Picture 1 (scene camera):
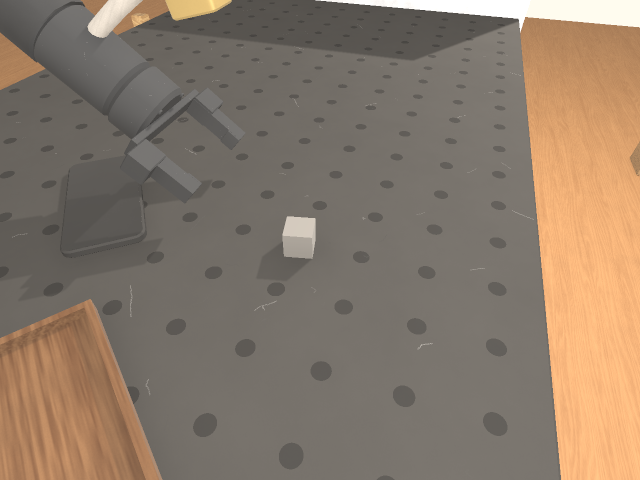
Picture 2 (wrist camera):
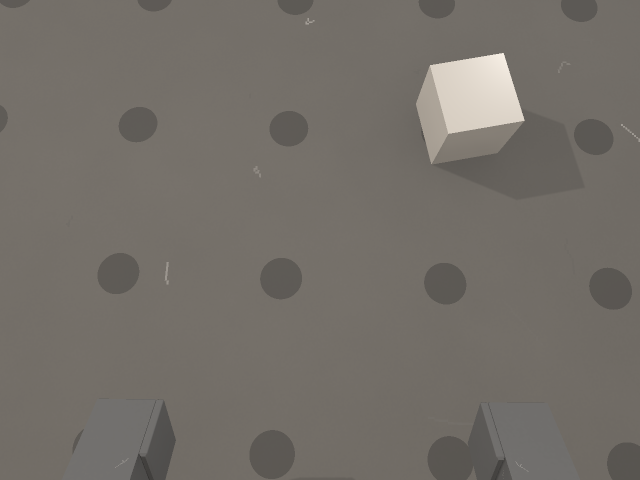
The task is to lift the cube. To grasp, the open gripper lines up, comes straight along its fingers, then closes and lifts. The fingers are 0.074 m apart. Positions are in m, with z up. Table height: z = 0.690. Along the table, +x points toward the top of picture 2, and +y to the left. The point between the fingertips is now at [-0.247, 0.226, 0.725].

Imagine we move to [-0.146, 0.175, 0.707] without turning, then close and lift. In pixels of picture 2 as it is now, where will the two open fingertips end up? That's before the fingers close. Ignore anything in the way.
[363, 90] and [589, 92]

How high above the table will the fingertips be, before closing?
0.017 m

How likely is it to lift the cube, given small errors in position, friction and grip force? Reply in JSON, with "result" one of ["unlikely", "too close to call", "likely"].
{"result": "likely"}
